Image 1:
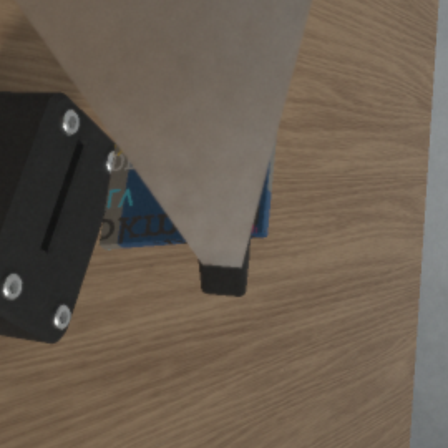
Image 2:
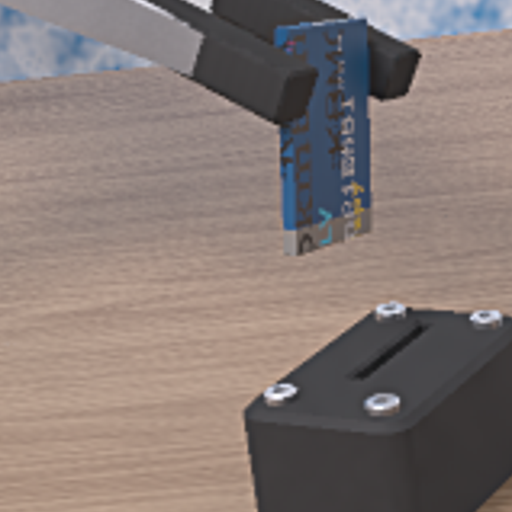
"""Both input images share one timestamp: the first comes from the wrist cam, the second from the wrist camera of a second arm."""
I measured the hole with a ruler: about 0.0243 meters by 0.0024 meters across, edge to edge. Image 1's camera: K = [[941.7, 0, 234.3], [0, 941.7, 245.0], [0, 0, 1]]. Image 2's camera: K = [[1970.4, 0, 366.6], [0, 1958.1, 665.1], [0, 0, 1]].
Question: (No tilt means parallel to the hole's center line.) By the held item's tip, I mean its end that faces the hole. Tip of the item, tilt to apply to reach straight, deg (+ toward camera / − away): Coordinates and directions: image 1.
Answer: -4°
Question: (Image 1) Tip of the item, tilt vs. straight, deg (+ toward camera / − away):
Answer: 4°
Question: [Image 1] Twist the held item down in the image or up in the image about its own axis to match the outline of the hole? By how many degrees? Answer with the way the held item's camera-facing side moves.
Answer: Up, 1°
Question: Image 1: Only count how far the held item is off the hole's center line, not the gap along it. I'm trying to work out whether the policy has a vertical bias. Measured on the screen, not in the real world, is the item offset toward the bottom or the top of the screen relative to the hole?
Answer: Top
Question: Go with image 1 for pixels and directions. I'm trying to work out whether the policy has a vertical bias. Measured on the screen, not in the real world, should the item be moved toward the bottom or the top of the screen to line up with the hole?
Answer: Bottom
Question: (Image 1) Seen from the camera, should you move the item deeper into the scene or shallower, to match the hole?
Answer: Deeper
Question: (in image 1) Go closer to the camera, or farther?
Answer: Farther.
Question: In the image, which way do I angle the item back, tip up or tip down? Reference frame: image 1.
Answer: Tip up
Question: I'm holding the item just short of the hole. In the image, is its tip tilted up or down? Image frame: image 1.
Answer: Down
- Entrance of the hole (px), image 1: (65, 195)
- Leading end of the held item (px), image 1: (111, 187)
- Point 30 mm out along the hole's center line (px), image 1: (193, 204)
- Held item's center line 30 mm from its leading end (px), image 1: (260, 171)
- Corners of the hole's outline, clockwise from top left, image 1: (80, 139), (86, 144), (49, 252), (42, 247)
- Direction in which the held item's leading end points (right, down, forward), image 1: [-0.91, 0.07, 0.40]
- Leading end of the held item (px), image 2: (329, 243)
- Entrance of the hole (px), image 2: (392, 348)
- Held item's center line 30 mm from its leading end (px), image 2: (323, 36)
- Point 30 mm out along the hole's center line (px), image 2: (371, 156)
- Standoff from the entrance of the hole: 16.7 mm
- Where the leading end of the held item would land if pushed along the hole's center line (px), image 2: (341, 347)
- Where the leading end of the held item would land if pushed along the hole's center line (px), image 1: (40, 183)
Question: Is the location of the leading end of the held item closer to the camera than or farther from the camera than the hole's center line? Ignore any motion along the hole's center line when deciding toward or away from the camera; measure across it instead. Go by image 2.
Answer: Farther
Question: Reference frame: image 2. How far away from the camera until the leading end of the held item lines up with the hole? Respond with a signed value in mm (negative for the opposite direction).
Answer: -2.9
